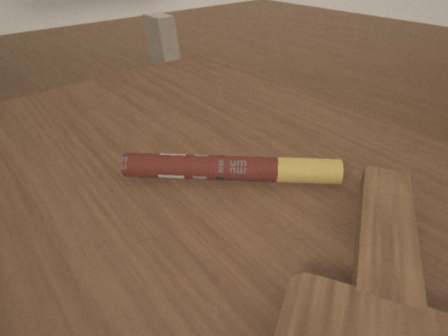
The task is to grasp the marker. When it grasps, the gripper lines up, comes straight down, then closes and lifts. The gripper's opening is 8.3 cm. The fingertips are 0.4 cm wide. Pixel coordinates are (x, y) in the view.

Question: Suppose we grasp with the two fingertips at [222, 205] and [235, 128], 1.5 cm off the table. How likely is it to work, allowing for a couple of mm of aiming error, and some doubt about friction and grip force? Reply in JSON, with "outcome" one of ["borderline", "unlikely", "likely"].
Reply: {"outcome": "unlikely"}
